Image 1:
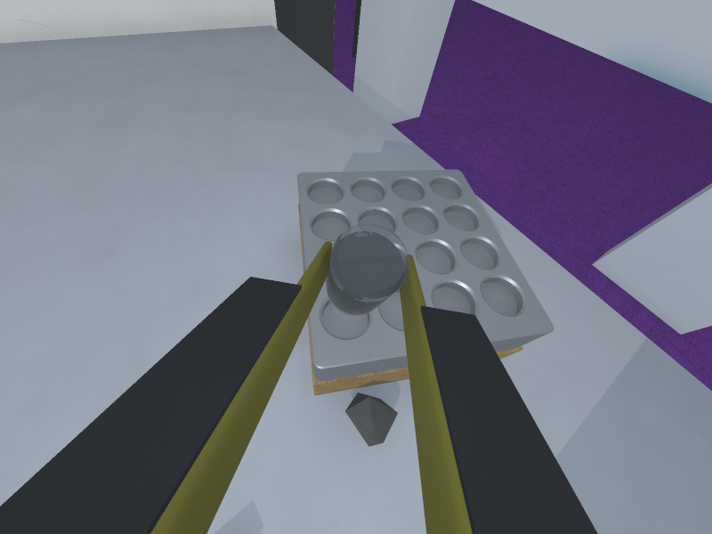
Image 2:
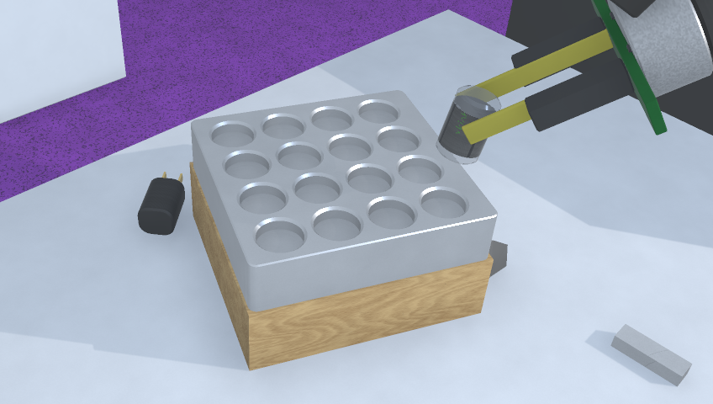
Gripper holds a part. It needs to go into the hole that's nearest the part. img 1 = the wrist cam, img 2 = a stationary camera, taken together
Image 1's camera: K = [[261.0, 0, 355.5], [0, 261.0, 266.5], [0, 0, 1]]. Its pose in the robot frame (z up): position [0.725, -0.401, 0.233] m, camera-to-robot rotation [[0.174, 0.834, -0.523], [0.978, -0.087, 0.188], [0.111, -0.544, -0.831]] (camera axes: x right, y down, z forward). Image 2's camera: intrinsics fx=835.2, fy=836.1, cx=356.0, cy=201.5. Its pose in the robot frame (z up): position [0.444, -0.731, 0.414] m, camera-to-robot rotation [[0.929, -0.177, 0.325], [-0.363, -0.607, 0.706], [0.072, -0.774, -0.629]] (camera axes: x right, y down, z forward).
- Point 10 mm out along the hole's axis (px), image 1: (347, 306)
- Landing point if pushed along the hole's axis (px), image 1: (347, 317)

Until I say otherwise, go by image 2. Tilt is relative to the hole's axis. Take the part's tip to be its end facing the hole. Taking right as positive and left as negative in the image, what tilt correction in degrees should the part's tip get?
11.5°
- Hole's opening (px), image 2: (444, 202)
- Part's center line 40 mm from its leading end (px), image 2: (480, 96)
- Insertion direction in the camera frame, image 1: [-0.11, 0.54, 0.83]
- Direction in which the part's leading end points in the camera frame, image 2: [-0.29, 0.80, 0.53]

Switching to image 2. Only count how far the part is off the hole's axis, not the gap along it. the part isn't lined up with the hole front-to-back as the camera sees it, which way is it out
back, away from the camera

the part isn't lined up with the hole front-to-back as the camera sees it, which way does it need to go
forward, toward the camera
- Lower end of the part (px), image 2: (455, 153)
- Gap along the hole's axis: 36.7 mm
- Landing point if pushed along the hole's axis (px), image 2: (447, 200)
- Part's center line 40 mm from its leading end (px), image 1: (372, 257)
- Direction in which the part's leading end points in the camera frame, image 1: [-0.15, 0.33, 0.93]
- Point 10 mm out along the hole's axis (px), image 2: (446, 189)
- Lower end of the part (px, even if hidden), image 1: (354, 288)

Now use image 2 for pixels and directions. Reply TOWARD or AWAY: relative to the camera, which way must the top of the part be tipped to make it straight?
TOWARD

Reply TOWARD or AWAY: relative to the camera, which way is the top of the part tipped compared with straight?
AWAY
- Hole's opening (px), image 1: (346, 313)

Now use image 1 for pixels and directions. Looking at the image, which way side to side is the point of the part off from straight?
Left

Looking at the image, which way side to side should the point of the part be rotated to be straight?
Right
